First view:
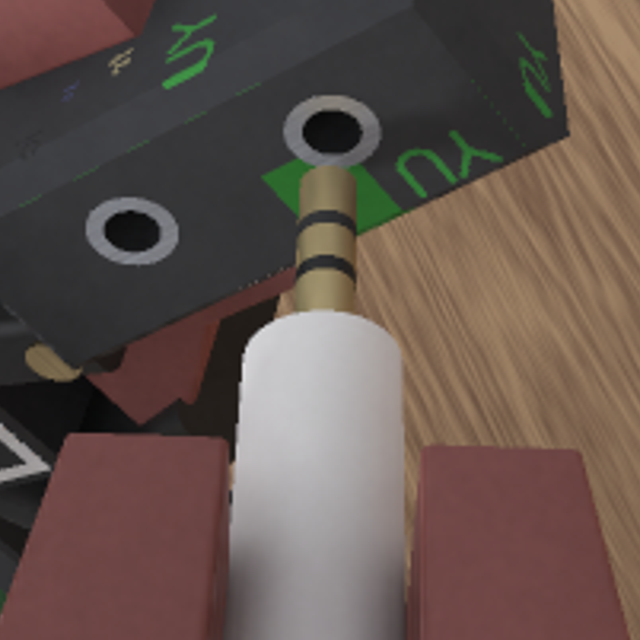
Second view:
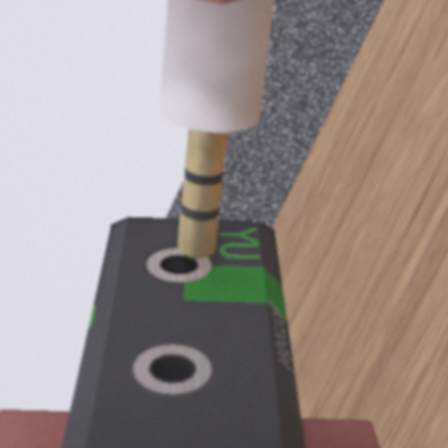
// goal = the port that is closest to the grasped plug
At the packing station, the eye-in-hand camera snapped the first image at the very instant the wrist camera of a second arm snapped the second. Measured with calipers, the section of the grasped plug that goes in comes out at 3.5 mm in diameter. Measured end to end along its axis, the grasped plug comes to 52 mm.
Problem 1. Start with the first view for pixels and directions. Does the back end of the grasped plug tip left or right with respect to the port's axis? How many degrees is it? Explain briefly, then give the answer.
Tip at [328, 179]
20 mm back along its center line: [319, 456]
If it were straight, that would be at [315, 443]
The difference has a component of 5.6 px right
At about 19.17 px/mm, that's 5.6 / 19.17 = 0.3 mm
Its back end leans asin(0.3 / 20) = 1° that way, so its tip points left
So: right, 1°
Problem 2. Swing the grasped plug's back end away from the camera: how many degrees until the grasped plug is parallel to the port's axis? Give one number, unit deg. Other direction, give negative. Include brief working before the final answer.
If it were straight, the grasped plug would be seen about 43° from end-on
It's seen about 46° from end-on
Its back end leans 46 - 43 = 3° farther from the camera, so its tip points closer to the camera
So: -3
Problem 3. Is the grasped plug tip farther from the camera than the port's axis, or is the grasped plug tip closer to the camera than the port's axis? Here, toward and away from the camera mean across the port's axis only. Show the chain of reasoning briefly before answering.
The first view: tip at [328, 179], port at [332, 132]
The second view: tip at [196, 251], port at [179, 264]
Let g be the gap along the axis, d the offset away from the first view's camera, and s the offset to the right in the first view
s ≈ -0.1 mm
In the first view it looks 2.9 mm out along the axis: 0.66 g + 0.75 d = 2.9
In the second view it looks 1.2 mm out along the axis: 0.86 g - 0.31 d + 0.41 s = 1.2
Solving: g = 2.2 mm, d = 2.0 mm
So: farther
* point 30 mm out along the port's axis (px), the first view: [310, 551]
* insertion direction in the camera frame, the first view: [-0.01, -0.55, 0.84]
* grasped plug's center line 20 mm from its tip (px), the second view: [216, 46]
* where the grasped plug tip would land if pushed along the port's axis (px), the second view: [195, 272]
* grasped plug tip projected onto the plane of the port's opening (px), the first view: [330, 155]
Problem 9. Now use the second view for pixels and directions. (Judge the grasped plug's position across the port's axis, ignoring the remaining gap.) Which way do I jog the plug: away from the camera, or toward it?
away
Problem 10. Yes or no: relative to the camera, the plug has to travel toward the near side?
No
